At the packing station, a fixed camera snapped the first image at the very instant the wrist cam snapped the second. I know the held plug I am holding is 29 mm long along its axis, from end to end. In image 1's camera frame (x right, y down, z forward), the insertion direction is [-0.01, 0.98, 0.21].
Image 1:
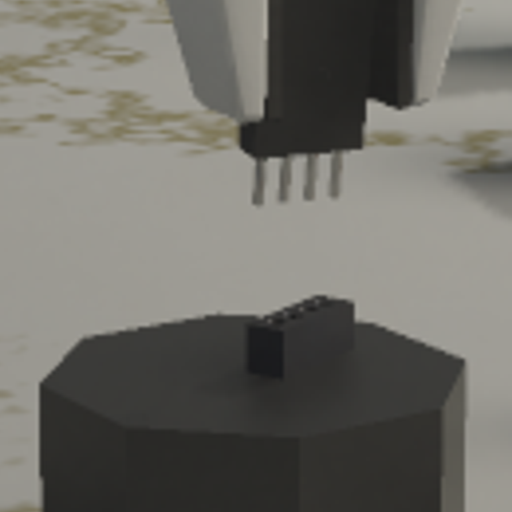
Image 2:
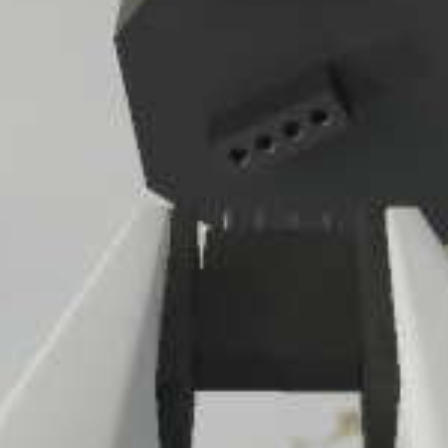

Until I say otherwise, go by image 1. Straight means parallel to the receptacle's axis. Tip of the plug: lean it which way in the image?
Right

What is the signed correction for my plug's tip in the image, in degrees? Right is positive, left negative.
4.2°

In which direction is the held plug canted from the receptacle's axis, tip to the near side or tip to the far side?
far side

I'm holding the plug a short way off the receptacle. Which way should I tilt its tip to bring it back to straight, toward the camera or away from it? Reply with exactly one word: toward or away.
toward

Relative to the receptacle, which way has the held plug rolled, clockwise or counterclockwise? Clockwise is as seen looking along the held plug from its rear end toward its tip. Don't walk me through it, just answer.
clockwise

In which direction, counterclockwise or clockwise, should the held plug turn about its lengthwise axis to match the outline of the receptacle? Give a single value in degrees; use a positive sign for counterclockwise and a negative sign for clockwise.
29.6
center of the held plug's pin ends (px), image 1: [296, 200]
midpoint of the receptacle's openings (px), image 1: [300, 312]
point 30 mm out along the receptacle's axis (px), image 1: [301, 74]
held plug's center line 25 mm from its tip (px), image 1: [312, 5]
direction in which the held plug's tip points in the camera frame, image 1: [-0.08, 0.95, 0.32]
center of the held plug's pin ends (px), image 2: [281, 216]
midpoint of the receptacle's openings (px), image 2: [279, 137]
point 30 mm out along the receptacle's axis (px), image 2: [277, 307]
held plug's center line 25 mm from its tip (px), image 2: [277, 347]
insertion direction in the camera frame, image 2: [0.01, -0.66, 0.75]
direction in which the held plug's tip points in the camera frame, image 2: [0.02, -0.55, 0.84]
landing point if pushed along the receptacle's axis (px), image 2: [281, 142]
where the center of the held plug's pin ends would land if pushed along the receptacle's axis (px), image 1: [295, 311]

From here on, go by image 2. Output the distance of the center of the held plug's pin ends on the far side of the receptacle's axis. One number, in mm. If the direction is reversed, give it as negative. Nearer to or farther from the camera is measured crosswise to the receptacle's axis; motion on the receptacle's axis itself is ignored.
0.7

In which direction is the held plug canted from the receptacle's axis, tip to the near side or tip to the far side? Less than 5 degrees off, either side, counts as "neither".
far side

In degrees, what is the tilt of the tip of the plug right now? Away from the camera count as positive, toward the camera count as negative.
+7.8°
